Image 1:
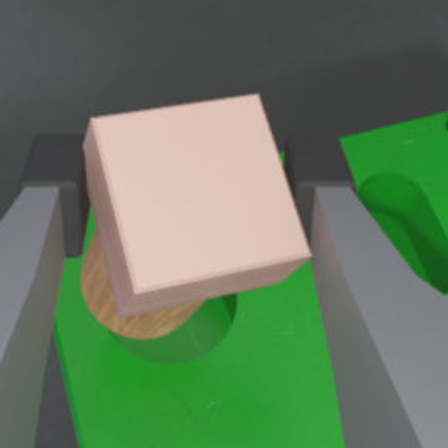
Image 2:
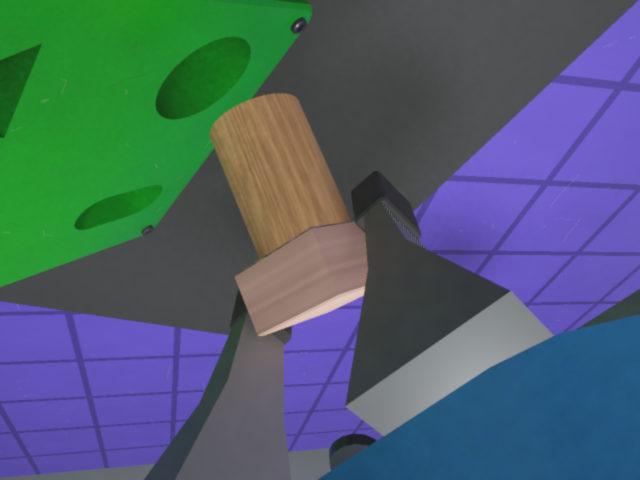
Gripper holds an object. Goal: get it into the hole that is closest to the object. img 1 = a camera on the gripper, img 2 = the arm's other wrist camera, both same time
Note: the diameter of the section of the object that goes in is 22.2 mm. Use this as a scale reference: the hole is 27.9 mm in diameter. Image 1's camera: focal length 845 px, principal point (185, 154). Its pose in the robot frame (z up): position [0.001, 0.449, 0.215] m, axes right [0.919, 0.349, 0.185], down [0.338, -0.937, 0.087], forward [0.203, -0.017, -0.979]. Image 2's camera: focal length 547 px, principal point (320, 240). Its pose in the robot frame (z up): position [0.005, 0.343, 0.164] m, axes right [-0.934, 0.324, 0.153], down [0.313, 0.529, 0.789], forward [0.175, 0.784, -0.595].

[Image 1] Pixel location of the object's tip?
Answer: (141, 278)

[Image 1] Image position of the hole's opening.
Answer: (168, 297)

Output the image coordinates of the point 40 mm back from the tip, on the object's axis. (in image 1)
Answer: (191, 201)

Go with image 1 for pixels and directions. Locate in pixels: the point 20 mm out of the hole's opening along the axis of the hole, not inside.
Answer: (167, 253)

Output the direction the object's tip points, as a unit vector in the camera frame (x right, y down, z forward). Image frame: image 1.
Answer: [-0.22, 0.40, 0.89]

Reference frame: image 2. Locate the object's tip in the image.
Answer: (255, 121)

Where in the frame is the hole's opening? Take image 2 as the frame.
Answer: (204, 80)

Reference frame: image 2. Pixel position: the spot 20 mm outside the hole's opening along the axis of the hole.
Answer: (253, 142)

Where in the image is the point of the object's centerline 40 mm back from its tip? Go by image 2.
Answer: (322, 279)

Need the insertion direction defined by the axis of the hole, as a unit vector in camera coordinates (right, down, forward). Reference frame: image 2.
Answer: [-0.61, -0.78, 0.11]

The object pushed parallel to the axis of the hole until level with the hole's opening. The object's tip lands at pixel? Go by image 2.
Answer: (209, 63)

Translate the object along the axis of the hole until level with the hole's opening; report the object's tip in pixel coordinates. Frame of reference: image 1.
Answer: (144, 315)

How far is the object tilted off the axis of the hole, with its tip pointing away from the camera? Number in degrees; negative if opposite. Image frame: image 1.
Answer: +9

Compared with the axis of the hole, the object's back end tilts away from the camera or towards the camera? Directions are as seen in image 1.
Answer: towards

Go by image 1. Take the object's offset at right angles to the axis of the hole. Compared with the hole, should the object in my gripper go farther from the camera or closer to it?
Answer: It should go farther from the camera.

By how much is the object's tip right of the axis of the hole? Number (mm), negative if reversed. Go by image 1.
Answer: -5.1

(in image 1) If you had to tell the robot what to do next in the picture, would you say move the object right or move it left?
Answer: I'd say move it right.

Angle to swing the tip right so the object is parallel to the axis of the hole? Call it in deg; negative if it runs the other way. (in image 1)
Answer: +12

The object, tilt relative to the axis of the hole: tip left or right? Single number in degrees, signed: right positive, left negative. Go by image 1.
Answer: -12

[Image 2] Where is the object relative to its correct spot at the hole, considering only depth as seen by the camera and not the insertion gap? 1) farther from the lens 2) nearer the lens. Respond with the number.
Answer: 2

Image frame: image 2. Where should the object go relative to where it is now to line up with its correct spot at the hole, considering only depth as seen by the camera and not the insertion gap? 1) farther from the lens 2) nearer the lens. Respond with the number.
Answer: 1

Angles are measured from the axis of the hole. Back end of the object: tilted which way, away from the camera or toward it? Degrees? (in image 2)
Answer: Toward the camera, 4°
